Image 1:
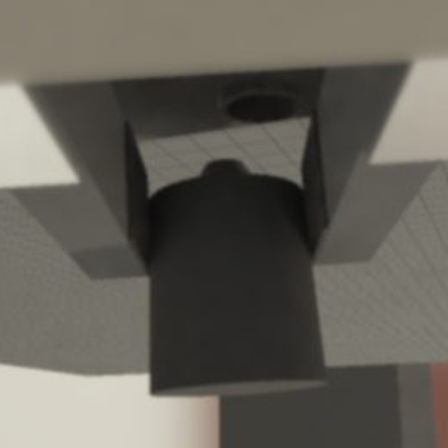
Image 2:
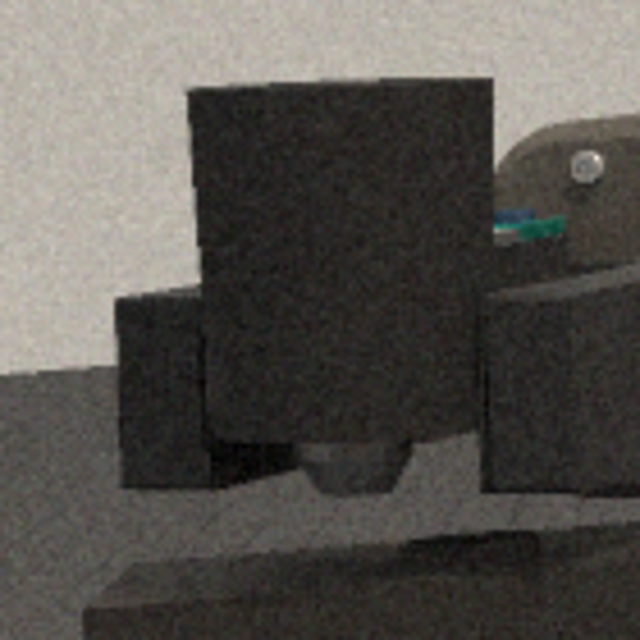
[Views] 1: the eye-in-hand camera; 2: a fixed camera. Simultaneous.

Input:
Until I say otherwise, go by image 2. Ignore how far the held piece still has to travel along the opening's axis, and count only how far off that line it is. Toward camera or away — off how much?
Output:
9 mm toward the camera.
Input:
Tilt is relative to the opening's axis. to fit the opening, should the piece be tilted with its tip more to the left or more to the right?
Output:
right
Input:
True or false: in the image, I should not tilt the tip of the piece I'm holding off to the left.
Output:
True
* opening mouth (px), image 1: (261, 108)
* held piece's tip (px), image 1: (224, 165)
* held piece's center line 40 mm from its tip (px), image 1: (235, 347)
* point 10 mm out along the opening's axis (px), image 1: (262, 154)
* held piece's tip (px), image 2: (355, 493)
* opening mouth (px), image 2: (467, 539)
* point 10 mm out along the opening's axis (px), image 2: (460, 456)
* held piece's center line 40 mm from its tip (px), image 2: (342, 155)
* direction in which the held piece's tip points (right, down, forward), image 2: [0.04, 1.00, 0.04]
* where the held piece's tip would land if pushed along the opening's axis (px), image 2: (361, 556)
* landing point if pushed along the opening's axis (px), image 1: (223, 133)
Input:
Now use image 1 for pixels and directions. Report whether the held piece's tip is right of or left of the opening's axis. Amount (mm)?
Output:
left, 8 mm
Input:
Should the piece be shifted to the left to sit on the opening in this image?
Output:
No
